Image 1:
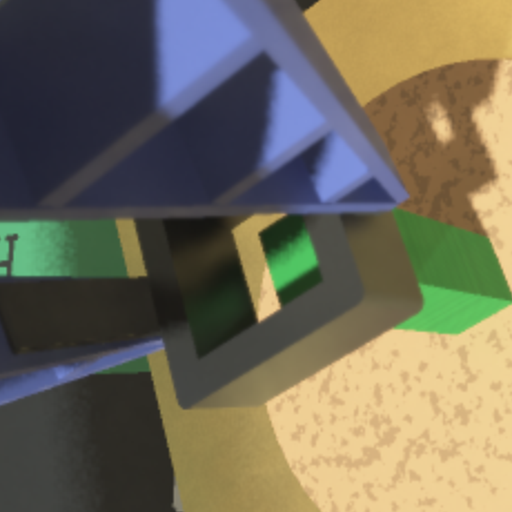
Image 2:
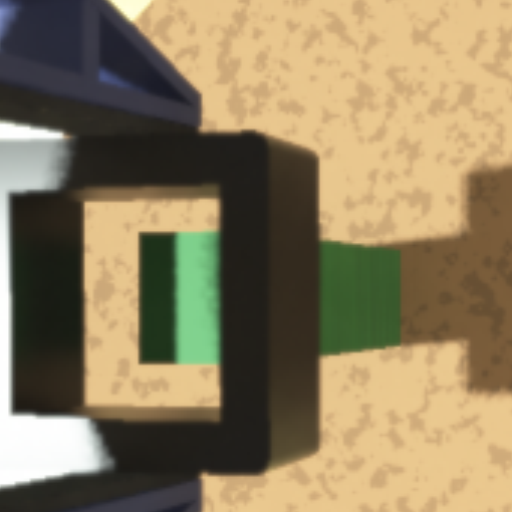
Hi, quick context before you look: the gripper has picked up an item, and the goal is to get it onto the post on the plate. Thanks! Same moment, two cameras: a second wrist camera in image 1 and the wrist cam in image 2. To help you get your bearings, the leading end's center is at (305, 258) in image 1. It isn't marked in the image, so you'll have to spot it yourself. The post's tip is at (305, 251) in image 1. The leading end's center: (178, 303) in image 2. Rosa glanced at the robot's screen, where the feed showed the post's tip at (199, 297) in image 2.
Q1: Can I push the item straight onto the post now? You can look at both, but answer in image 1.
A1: Yes. It's lined up and straight, so guide it straight on.
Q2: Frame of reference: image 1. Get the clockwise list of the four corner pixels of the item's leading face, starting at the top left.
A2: (201, 217), (355, 108), (428, 308), (254, 410)
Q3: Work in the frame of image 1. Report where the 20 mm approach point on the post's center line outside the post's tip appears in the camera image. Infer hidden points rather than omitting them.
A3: (187, 227)
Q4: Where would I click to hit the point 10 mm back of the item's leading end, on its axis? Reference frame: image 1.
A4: (249, 248)
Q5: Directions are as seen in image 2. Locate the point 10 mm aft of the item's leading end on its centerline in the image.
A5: (124, 303)
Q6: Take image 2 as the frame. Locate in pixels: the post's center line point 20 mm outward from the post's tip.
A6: (85, 297)
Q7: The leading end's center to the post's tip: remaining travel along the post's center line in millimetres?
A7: 1.3 mm
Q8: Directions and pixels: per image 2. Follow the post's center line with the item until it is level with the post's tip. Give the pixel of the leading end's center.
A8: (185, 303)
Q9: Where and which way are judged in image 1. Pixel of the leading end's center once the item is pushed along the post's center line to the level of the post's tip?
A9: (311, 260)
